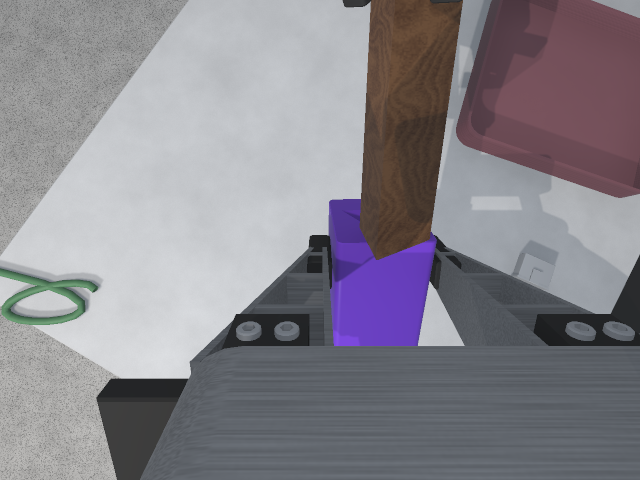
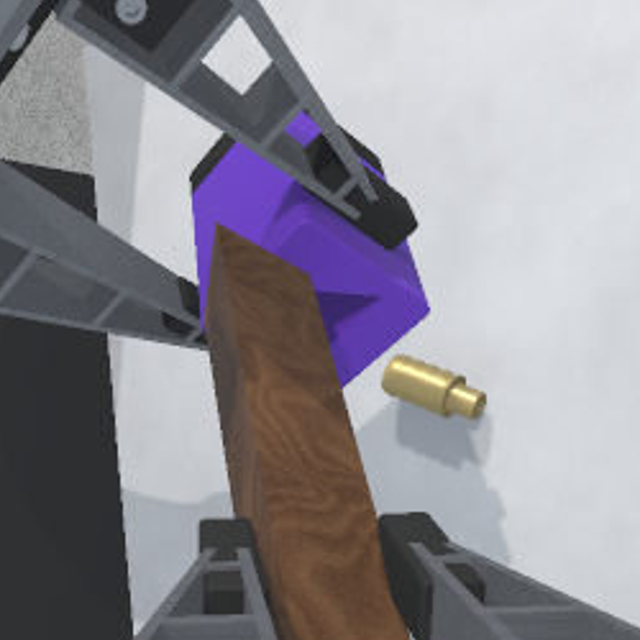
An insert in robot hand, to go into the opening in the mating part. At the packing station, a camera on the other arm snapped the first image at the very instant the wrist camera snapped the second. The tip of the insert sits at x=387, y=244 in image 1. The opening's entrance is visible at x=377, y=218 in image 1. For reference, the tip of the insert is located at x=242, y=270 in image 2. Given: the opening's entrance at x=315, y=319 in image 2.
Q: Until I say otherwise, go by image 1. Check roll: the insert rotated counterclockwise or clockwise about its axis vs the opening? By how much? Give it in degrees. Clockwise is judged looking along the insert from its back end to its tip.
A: 27° clockwise
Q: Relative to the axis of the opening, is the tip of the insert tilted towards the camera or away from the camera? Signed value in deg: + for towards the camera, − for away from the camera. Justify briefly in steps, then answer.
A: If it were straight, the insert would be seen about 61° from end-on
It's seen about 64° from end-on
Its back end leans 64 - 61 = 3° away from the camera, so its tip points towards the camera
Answer: 3
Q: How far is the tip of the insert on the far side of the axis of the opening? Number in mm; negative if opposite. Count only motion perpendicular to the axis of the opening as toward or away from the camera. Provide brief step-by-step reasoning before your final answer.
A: Image 1: tip at x=387, y=244, opening at x=377, y=218
Image 2: tip at x=242, y=270, opening at x=315, y=319
Let g be the gap along the axis, d the offset away from image 1's camera, and s the offset to the right in image 1
s ≈ 4.9 mm
In image 1 it looks -8.9 mm out along the axis: 0.91 g + 0.42 d - 0.01 s = -8.9
In image 2 it looks -14.3 mm out along the axis: 0.63 g + 0.72 d + 0.31 s = -14.3
Solving: g = 0.7 mm, d = -22.6 mm
Answer: -22.6
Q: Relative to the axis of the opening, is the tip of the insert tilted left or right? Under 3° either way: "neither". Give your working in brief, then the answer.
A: Tip at x=387, y=244
50 mm back along its center line: x=401, y=93
If it were straight, that would be at x=404, y=94
The difference has a component of 3.2 px left
At about 3.44 px/mm, that's 3.2 / 3.44 = 0.9 mm
Its back end leans asin(0.9 / 50) = 1° that way, so its tip points right
Answer: neither
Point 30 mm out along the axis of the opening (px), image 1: x=384, y=145
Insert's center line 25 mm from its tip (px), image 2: x=257, y=344
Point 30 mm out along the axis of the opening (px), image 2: x=333, y=406
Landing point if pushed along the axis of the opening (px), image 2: x=242, y=268
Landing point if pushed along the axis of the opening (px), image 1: x=387, y=246
